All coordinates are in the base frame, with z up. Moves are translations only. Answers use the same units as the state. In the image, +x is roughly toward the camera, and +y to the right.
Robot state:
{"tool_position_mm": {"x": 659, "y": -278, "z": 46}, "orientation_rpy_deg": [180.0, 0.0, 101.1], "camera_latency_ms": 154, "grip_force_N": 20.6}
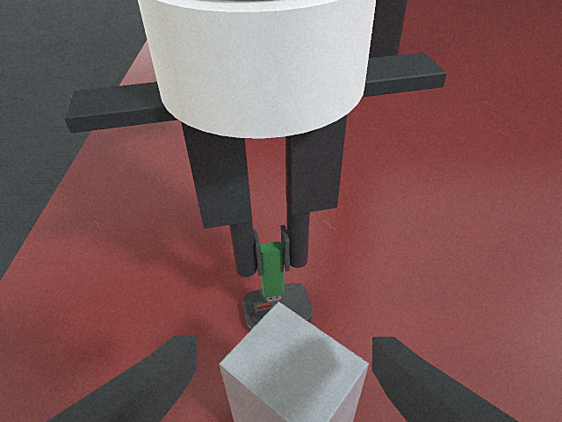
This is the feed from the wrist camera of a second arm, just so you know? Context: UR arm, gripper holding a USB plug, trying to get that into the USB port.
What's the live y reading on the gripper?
-278 mm

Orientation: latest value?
[180.0, 0.0, 101.1]

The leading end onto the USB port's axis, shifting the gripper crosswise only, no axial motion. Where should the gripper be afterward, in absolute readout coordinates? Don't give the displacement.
{"x": 660, "y": -283, "z": 46}

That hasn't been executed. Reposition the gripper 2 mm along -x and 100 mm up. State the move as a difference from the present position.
{"x": -2, "y": 0, "z": 100}
